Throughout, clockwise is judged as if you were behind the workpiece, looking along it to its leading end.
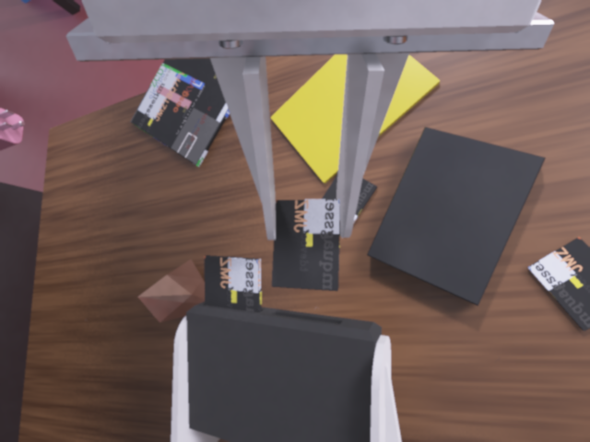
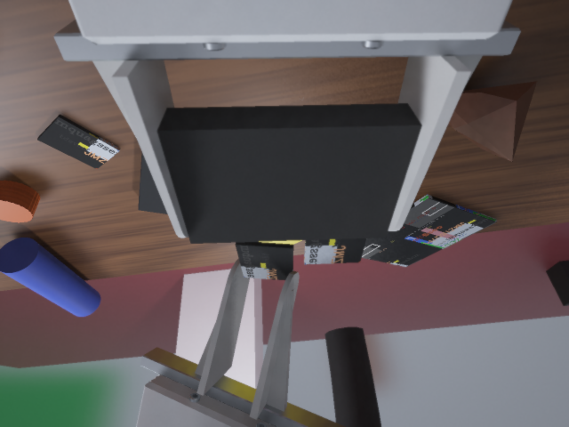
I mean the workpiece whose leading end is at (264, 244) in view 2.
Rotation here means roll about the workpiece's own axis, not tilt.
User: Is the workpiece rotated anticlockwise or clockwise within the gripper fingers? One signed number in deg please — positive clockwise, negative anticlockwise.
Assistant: 16.1
